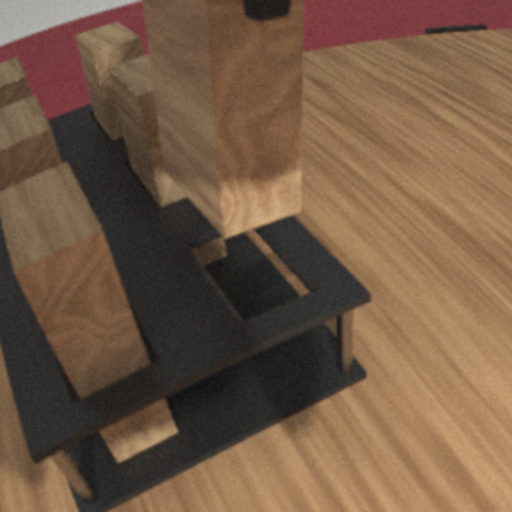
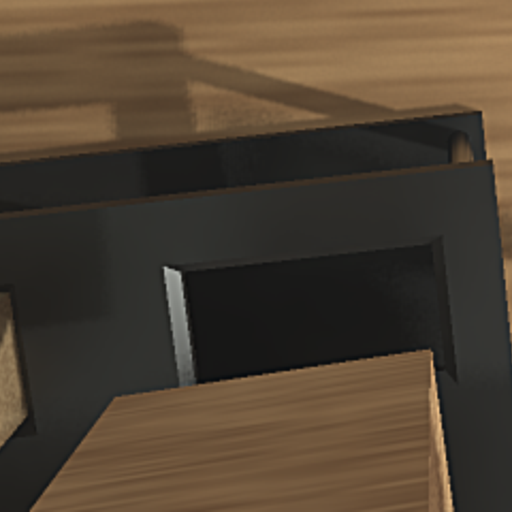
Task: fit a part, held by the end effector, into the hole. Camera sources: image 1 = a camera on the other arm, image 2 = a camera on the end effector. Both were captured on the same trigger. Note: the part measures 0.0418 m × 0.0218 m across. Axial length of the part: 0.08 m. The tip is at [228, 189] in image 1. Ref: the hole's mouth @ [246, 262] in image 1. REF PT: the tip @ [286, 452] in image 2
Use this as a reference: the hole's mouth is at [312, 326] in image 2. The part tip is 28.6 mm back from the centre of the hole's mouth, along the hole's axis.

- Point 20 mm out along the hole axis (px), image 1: [238, 210]
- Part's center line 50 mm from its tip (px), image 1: [216, 16]
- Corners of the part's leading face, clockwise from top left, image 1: [165, 172], [230, 151], [301, 212], [225, 238]
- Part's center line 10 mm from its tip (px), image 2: [270, 503]
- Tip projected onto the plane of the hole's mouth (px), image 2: [319, 340]
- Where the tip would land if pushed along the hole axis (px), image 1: [239, 266]
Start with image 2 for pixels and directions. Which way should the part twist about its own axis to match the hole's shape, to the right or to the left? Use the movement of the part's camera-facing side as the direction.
Right
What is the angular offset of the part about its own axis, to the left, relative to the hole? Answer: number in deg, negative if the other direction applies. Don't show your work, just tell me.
2
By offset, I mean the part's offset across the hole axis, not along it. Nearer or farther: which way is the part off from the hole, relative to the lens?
Farther
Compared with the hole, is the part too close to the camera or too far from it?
Too far
